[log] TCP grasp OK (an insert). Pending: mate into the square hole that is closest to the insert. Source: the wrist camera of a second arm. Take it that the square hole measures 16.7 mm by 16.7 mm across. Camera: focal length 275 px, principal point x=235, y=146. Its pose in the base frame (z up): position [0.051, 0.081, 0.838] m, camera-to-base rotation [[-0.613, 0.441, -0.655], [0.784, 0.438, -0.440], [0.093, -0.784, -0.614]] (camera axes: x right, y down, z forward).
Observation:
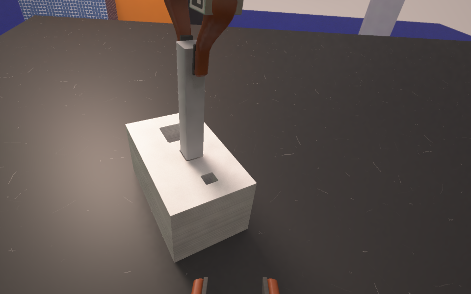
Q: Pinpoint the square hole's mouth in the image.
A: x=191, y=153

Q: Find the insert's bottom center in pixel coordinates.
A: x=191, y=152

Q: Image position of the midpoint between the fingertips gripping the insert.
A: x=191, y=69

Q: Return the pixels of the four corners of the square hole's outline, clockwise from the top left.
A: x=179, y=150, x=196, y=145, x=203, y=155, x=186, y=160

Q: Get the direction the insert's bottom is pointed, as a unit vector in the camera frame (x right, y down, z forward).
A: [-0.09, 0.78, 0.61]

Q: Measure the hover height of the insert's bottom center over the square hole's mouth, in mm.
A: 3

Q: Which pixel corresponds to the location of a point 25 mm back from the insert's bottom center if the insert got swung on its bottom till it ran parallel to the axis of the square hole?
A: x=191, y=130

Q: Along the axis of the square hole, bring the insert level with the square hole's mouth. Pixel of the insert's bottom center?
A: x=191, y=155

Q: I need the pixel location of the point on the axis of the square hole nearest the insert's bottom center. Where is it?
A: x=191, y=150

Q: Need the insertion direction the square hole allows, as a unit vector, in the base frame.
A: [0.00, 0.00, -1.00]

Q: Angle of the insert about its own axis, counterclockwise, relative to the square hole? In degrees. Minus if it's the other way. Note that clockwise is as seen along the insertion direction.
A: 0

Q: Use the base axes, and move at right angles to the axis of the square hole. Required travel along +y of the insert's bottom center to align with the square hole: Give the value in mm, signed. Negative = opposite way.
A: -2

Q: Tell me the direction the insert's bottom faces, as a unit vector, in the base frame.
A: [0.00, 0.00, -1.00]

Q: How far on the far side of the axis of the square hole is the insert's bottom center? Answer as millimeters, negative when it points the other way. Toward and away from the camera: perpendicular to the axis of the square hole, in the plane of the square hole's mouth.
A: -3

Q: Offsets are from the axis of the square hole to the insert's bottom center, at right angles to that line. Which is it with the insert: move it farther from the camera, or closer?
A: Move it farther from the camera, 3 mm.

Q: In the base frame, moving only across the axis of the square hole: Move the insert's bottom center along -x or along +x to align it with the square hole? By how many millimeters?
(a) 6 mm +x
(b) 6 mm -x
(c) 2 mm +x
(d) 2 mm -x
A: d

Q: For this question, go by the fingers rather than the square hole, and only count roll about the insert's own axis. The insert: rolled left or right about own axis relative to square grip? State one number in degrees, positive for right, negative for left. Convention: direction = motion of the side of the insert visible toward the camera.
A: -5
